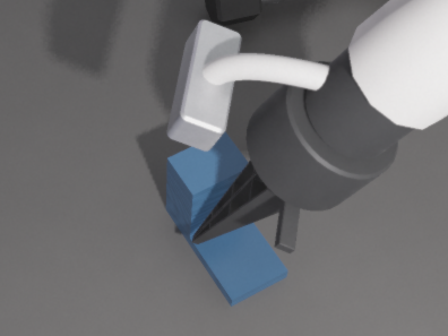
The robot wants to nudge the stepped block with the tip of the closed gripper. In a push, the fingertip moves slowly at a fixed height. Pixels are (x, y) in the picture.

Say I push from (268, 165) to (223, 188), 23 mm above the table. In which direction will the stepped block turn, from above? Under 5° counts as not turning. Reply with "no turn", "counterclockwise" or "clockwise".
counterclockwise
